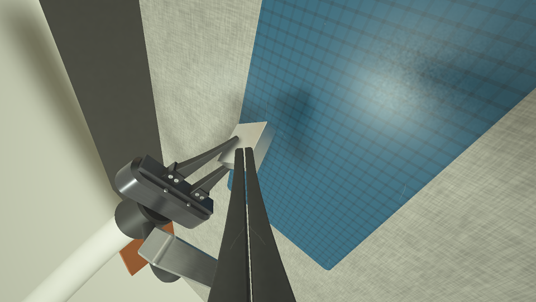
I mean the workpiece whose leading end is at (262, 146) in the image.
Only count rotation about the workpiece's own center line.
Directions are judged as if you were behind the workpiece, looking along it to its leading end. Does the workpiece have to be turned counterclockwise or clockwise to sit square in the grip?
Counterclockwise
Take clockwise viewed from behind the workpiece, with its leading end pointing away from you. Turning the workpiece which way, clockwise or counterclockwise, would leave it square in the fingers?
Counterclockwise
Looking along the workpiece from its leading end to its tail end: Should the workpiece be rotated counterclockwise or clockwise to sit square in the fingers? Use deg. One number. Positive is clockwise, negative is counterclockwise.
+6.6
